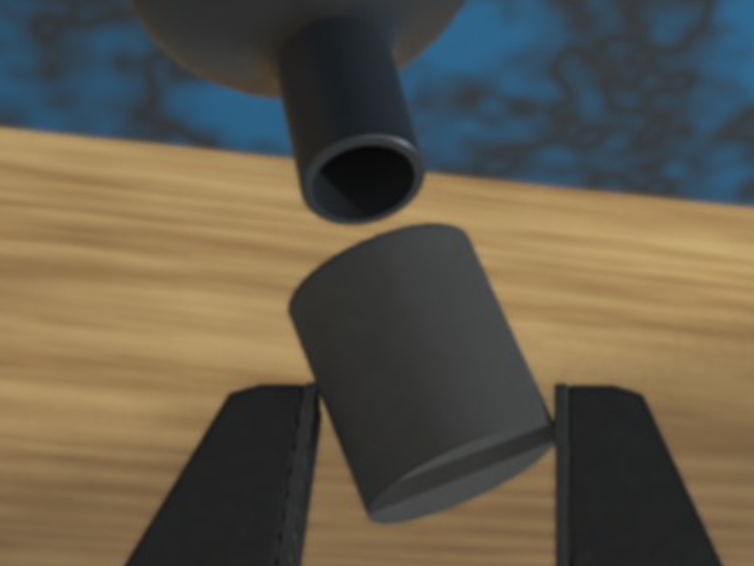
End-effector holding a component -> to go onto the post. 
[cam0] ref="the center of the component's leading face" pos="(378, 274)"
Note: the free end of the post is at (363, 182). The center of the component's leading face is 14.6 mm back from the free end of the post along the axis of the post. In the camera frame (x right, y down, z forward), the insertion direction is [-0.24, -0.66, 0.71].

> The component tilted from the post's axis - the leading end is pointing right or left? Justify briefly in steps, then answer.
Leading end at (378, 274)
10 mm back along its center line: (423, 378)
If it were straight, that would be at (401, 366)
The difference has a component of 18.5 px right
At about 12.44 px/mm, that's 18.5 / 12.44 = 1.5 mm
Its tail end leans asin(1.5 / 10) = 9° that way, so its leading end points left
So: Left
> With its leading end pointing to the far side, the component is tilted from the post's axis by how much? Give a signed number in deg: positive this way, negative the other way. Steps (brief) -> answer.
If it were straight, the component would be seen about 49° from end-on
It's seen about 68° from end-on
Its tail end leans 68 - 49 = 19° to the far side, so its leading end points to the near side
So: -19
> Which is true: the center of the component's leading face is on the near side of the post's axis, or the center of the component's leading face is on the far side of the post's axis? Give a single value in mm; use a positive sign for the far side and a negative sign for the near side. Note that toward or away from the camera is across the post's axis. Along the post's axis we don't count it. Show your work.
Leading end at (378, 274), post at (363, 182)
Gap along the axis ≈ 14.6 mm
Pushed straight on, it lands at (350, 156)
Its miss has a component of 29.2 px to the near side
Scale that way ≈ 7.66 px/mm
Offset = 29.2 / 7.66 = 3.8 mm
So: -3.8
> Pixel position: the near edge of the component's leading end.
(374, 234)
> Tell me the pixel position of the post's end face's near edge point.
(353, 138)
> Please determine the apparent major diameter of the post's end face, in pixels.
127 px
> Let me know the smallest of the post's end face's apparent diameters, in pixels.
88 px
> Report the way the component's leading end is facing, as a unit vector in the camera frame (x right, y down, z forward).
[-0.40, -0.81, 0.44]
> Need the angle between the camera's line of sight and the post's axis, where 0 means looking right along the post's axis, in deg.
46°
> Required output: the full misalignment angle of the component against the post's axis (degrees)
20°
